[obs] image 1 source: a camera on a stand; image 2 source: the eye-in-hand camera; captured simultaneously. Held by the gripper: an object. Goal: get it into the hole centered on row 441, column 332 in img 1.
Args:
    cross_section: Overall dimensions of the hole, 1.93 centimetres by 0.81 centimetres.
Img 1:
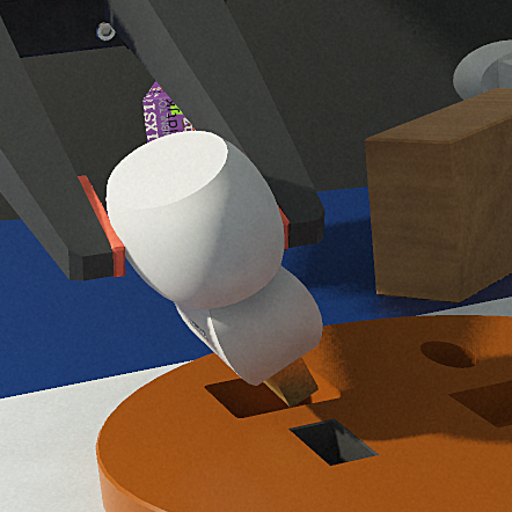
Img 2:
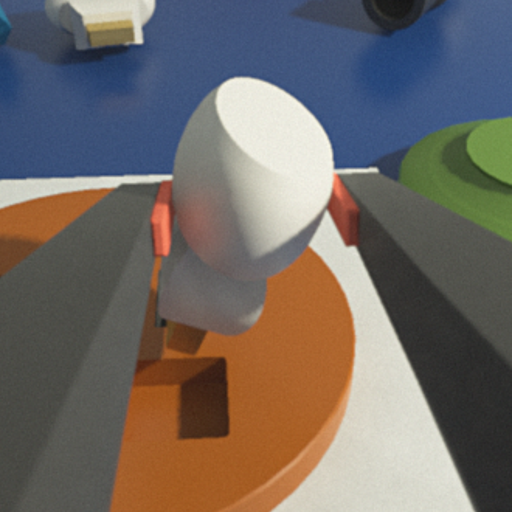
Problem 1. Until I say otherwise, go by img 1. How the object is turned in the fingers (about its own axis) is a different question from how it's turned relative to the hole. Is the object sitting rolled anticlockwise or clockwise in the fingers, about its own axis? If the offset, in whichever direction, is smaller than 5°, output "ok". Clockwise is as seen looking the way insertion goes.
ok
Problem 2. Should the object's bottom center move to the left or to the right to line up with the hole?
Right
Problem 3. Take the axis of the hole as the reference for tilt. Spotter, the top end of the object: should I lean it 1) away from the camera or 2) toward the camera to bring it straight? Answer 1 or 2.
1
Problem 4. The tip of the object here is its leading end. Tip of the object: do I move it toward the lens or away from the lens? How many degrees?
Toward the lens, 10°
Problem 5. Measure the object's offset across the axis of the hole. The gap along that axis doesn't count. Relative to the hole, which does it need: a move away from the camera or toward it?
toward
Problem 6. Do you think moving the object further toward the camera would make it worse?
No
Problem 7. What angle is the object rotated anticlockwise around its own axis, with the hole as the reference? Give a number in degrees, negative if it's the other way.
0
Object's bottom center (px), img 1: (288, 384)
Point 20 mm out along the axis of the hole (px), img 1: (322, 329)
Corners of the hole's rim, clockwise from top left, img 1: (290, 428), (333, 419), (376, 454), (331, 464)
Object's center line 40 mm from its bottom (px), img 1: (183, 198)
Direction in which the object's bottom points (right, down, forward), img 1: [0.44, 0.79, 0.41]
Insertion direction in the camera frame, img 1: [0.09, 0.95, 0.29]
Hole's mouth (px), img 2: (176, 296)
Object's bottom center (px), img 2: (180, 325)
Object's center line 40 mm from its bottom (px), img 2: (259, 155)
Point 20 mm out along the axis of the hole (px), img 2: (169, 221)
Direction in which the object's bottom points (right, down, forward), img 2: [-0.39, 0.73, 0.56]
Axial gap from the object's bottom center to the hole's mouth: 5.9 mm
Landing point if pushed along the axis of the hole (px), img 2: (182, 346)
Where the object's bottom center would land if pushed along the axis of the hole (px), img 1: (291, 415)
